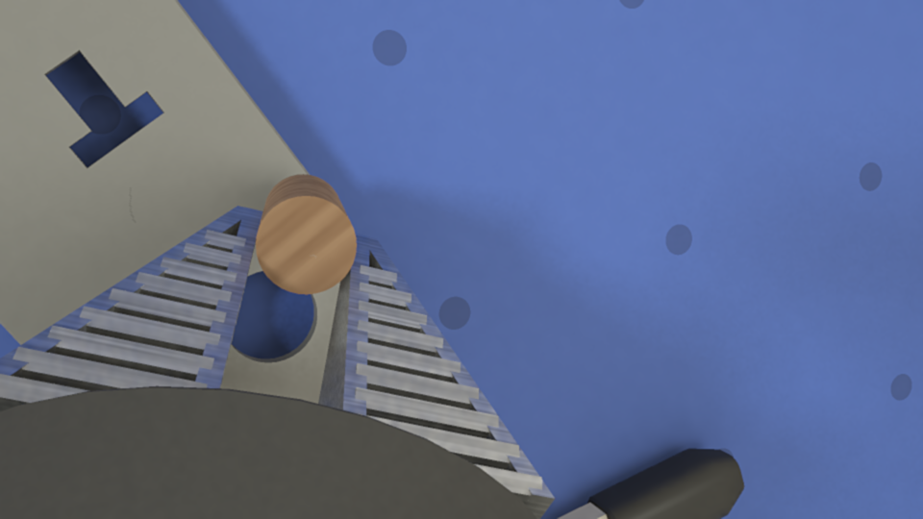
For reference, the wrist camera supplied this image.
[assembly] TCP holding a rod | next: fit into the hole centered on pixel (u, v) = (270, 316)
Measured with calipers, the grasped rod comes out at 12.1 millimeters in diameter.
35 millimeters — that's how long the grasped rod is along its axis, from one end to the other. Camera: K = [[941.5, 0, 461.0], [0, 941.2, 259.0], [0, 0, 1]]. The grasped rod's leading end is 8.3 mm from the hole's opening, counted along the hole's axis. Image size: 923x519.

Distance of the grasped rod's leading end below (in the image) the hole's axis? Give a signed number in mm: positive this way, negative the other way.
-18

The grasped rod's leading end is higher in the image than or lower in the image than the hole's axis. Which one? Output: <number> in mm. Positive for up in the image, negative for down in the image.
18
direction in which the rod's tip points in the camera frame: [-0.17, -0.16, 0.97]

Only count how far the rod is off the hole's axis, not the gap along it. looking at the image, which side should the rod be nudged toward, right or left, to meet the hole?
left

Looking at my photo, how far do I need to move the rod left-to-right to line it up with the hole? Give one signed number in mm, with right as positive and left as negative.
-4 mm

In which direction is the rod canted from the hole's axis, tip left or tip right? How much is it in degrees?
right, 9.9 degrees

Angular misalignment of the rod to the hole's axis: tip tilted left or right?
right

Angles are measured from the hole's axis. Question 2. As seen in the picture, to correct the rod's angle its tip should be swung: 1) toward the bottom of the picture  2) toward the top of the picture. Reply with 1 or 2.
1

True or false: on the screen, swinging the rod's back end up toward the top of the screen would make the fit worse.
False
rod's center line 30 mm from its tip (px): x=306, y=239
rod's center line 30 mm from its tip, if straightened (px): x=346, y=228
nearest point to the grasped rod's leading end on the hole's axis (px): x=278, y=325
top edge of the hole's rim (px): x=269, y=270
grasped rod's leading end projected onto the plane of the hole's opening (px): x=294, y=209
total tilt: 10.2 degrees
